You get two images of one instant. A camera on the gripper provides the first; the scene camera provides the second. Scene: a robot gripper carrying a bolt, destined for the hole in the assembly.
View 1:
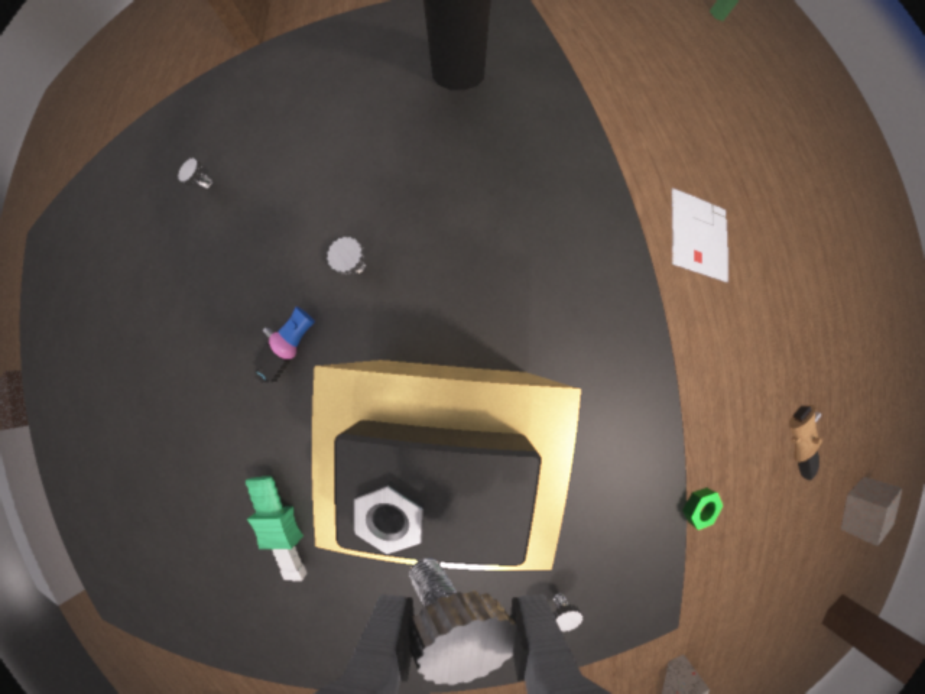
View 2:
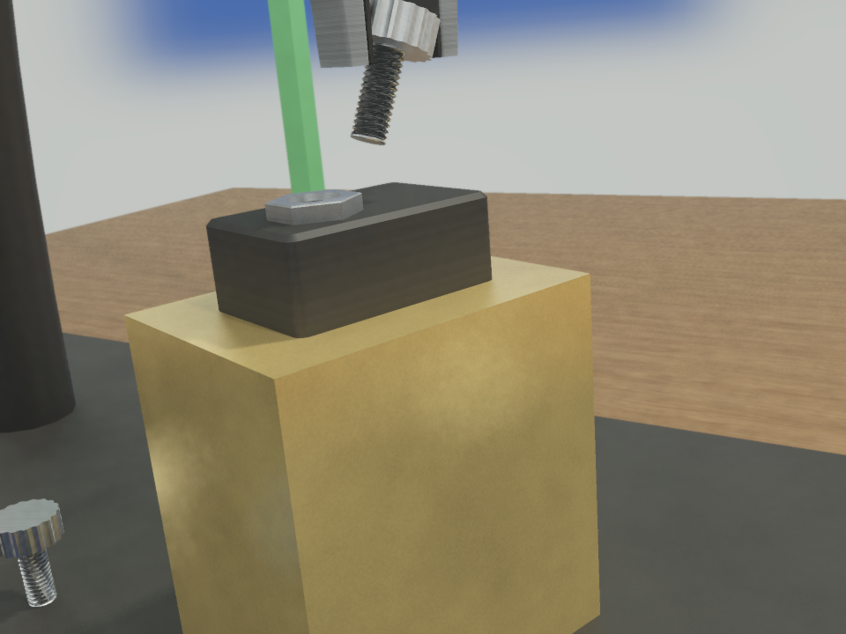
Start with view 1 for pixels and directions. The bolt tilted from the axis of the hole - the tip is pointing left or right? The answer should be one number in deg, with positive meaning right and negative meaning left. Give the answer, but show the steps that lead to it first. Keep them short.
Tip at (425, 570)
30 mm back along its center line: (463, 641)
If it were straight, that would be at (412, 642)
The difference has a component of 49.2 px right
At about 4.49 px/mm, that's 49.2 / 4.49 = 11.0 mm
Its rear end leans asin(11.0 / 30) = 22° that way, so its tip points left
So: -22

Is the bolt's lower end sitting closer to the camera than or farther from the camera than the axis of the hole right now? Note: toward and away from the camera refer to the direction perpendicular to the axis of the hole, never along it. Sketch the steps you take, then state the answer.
View 1: tip at (425, 570), hole at (387, 522)
View 2: tip at (367, 141), hole at (313, 197)
Let g be the gap along the axis, d the offset away from view 1's camera, and s the offset to the right in view 1
s ≈ 15.2 mm
In view 1 it looks 9.2 mm out along the axis: 0.51 g + 0.85 d - 0.11 s = 9.2
In view 2 it looks 13.2 mm out along the axis: 0.99 g - 0.14 d + 0.05 s = 13.2
Solving: g = 13.3 mm, d = 4.8 mm
So: Farther
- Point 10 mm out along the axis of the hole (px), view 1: (380, 537)
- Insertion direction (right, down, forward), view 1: [0.00, 0.02, 1.00]
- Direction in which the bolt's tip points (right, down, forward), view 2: [-0.21, 0.97, 0.06]
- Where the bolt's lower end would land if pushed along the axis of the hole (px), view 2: (372, 190)
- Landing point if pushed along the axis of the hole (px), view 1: (429, 547)

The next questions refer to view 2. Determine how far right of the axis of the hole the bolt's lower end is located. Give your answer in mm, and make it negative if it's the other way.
15.8
